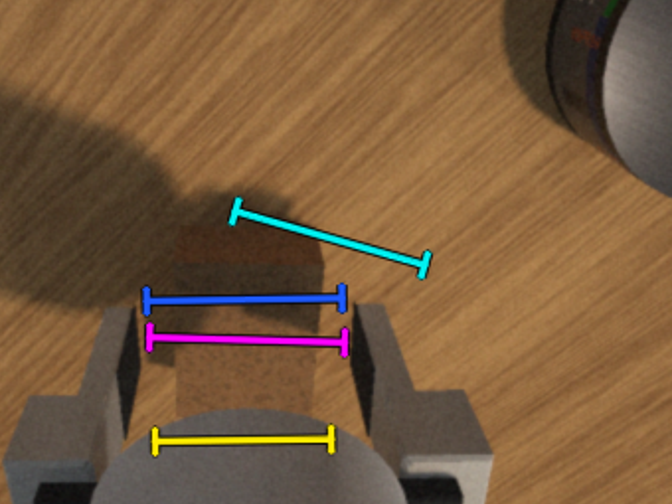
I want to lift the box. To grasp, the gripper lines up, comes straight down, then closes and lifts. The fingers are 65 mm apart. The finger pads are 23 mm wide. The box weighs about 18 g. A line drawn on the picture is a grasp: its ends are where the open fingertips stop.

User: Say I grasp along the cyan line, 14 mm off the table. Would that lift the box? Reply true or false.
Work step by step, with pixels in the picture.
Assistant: Open fingertips: (235, 211) and (424, 264)
Way in: clear.
The fingers overlap it by 11 mm from their tips.
They meet a corner or a slope.
That's too steep for friction to hold.
Answer: false
